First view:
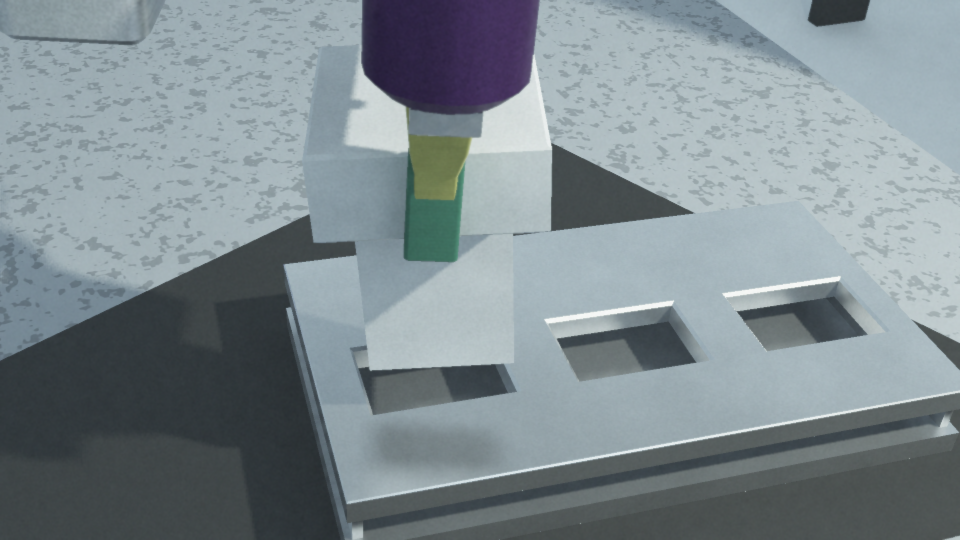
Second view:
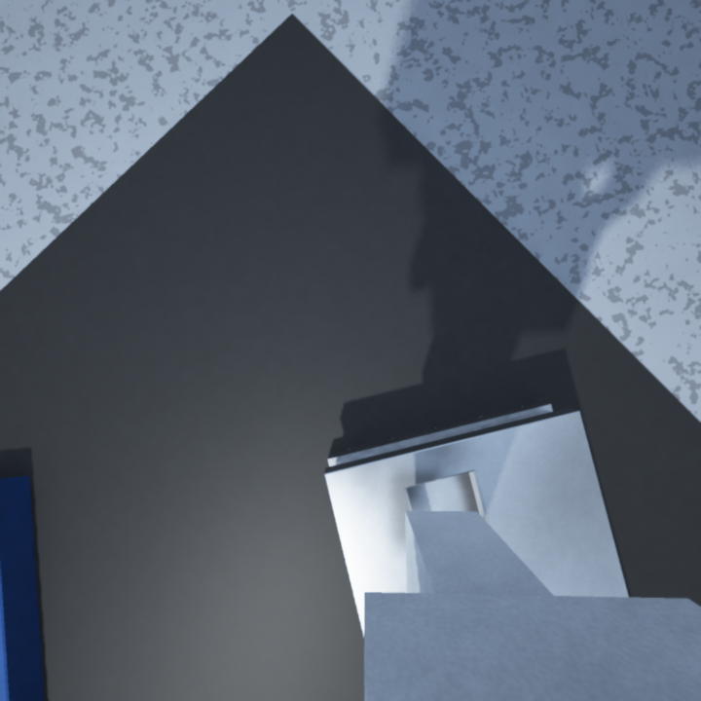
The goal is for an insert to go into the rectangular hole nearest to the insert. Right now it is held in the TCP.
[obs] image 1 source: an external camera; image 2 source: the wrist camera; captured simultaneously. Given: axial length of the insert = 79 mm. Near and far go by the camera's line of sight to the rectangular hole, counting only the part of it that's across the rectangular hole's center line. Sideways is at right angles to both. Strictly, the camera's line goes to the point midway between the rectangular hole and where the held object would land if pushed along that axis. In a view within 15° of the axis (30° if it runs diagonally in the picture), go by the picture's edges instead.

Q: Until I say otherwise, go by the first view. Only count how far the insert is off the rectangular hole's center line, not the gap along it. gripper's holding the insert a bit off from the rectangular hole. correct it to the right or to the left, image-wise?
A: to the left

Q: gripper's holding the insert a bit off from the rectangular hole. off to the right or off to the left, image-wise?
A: to the right

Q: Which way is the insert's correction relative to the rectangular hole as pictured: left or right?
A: Left

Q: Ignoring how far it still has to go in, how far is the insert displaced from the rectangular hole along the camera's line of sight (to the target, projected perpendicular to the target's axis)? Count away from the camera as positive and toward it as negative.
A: -11 mm

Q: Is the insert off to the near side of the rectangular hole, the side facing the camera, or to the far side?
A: near

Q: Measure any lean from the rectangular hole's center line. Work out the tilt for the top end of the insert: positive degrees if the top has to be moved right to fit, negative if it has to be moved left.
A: +5°

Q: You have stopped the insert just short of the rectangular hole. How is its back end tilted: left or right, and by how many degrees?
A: Left, 5°

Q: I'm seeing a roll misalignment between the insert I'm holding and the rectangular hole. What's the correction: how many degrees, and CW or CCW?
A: 14° CCW
